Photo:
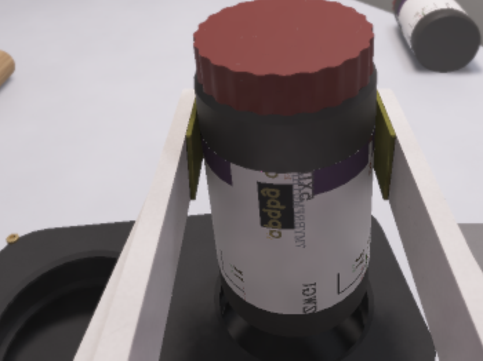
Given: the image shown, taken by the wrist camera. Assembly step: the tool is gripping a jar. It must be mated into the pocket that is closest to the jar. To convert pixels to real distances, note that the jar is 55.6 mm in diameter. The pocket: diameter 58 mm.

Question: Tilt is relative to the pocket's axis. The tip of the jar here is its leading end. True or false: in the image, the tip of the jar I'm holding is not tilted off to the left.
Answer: True
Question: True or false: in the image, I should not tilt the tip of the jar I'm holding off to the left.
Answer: False
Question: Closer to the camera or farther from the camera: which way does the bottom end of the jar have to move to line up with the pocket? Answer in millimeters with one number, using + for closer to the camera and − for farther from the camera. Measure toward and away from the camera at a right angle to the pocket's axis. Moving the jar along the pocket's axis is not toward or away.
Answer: -0.7
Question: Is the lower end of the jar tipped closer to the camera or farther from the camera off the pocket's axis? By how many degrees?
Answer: 3° farther
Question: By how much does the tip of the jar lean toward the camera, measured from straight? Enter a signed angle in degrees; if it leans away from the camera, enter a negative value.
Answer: -3°
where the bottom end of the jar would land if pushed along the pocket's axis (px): [293, 292]
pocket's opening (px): [293, 291]
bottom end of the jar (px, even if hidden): [293, 268]
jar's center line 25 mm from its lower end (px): [291, 220]
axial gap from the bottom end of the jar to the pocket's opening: 12.8 mm
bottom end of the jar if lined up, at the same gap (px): [294, 267]
